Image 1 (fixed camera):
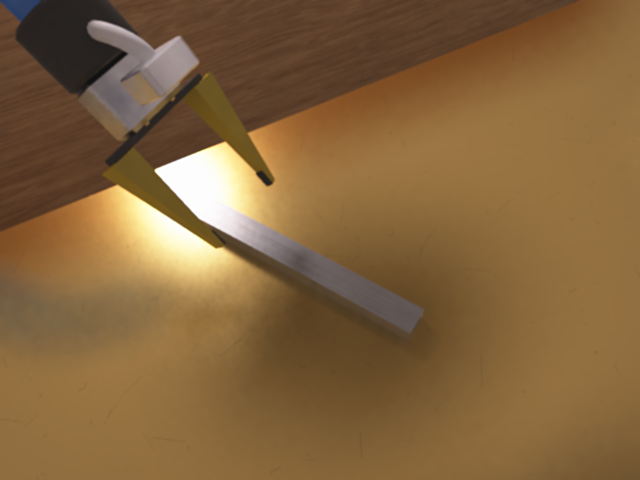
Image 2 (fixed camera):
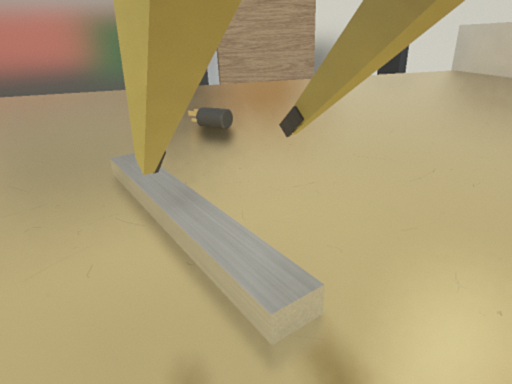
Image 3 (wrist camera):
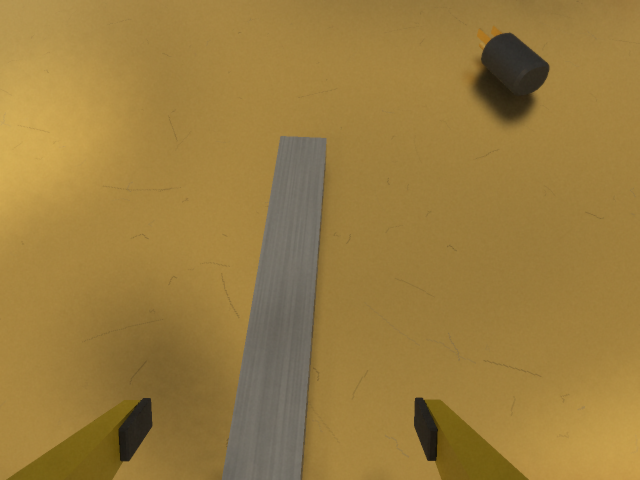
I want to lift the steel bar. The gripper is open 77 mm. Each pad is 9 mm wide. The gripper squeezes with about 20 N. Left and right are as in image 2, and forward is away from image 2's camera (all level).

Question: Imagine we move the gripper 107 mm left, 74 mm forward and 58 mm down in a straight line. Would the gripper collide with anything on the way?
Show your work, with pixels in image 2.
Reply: Path of the gripper's tip: (226, 145) to (102, 195)
Height above the table: 63 mm to 5 mm
After 109 mm, a finger hits the steel bar at (175, 177).
Answer: Yes
